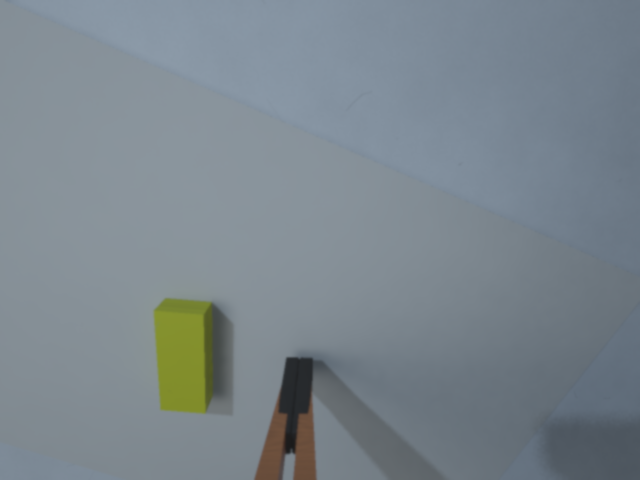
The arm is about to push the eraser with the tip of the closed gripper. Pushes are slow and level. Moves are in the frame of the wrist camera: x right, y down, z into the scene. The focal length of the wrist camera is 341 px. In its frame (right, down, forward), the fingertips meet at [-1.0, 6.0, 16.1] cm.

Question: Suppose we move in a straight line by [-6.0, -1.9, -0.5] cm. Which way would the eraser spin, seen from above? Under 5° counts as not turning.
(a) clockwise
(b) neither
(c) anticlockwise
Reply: c
